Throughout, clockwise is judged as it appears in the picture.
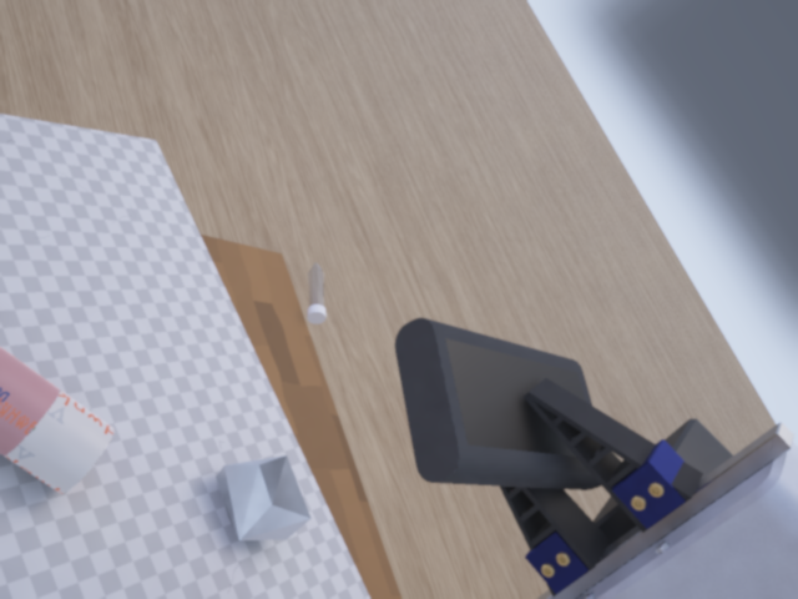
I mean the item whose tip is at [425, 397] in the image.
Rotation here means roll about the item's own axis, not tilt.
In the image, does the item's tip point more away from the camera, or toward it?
Toward
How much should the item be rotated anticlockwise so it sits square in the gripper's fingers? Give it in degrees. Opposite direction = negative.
+17
